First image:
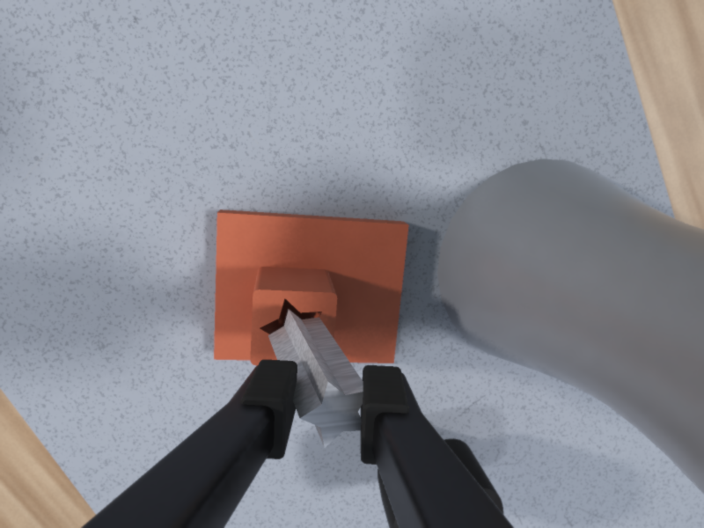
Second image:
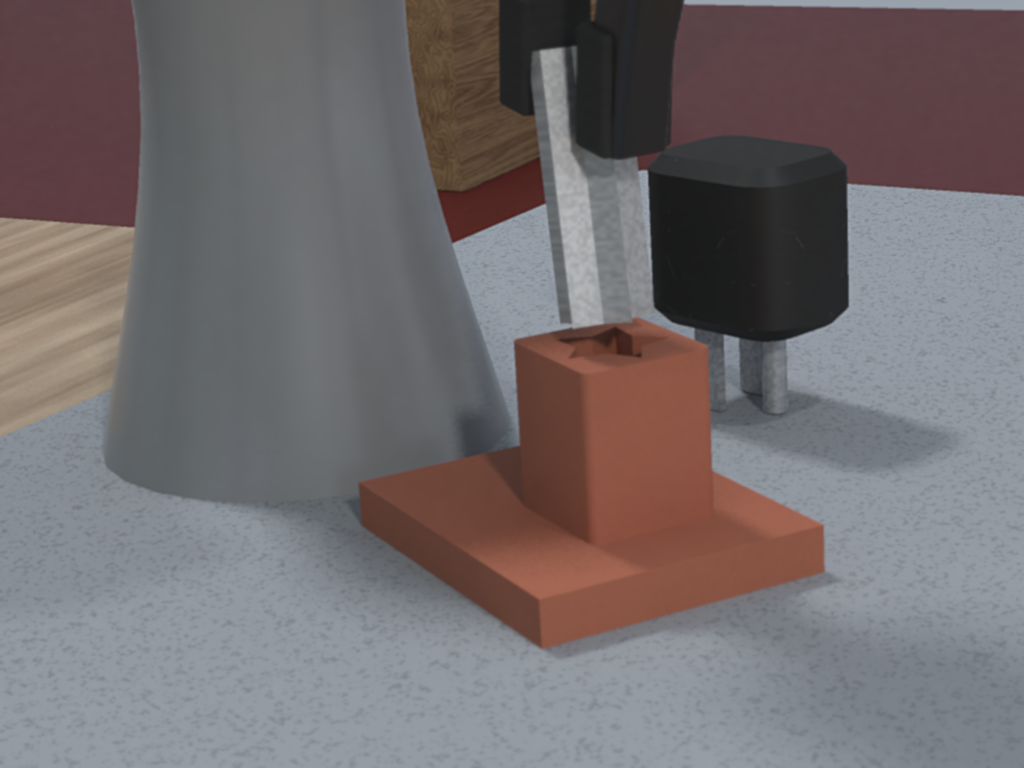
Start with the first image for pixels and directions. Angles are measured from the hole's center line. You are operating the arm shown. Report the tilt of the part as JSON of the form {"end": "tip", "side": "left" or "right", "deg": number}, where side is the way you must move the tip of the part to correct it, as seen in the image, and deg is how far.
{"end": "tip", "side": "right", "deg": 10}

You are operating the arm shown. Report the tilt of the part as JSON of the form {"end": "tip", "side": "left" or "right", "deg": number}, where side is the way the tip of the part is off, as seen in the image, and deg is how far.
{"end": "tip", "side": "left", "deg": 10}

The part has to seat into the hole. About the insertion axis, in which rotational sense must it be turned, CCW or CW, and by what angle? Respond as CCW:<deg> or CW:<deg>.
CW:2

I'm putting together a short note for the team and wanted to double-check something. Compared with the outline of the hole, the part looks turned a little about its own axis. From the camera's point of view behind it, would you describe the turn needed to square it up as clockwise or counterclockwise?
Clockwise

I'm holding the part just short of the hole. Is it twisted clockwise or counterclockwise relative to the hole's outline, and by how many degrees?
Counterclockwise, 2 degrees.

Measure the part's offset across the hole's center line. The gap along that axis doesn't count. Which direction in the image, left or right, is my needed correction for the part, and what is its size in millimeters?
Left, 1 mm

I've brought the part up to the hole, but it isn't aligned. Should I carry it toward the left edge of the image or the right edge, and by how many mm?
The left edge, 1 mm

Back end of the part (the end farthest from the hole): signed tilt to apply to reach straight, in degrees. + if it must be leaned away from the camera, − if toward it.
-2°

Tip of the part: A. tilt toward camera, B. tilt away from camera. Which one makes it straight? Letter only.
B

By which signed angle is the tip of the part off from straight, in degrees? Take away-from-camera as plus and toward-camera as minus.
-2°
